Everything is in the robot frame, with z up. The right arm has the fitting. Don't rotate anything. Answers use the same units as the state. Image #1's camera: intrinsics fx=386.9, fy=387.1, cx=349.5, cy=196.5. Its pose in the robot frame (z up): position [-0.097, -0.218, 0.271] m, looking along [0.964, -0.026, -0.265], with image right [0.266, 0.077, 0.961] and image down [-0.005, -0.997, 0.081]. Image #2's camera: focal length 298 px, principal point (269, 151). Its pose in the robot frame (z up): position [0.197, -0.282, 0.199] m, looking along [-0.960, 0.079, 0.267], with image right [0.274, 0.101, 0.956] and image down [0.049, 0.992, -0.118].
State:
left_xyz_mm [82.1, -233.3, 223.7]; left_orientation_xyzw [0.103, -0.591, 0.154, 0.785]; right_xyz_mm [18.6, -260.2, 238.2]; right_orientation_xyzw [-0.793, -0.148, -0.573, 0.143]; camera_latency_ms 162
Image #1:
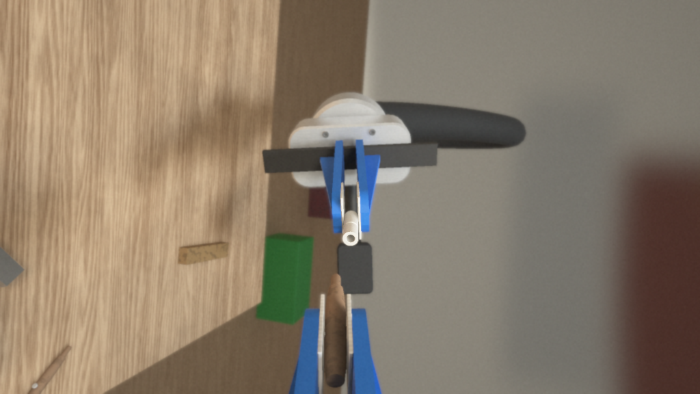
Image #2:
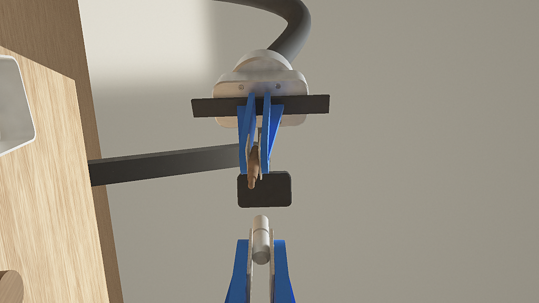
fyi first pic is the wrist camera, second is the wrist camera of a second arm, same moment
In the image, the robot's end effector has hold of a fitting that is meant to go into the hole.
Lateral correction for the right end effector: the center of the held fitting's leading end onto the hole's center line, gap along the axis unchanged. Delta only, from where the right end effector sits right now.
[1.2, 0.5, 4.8]
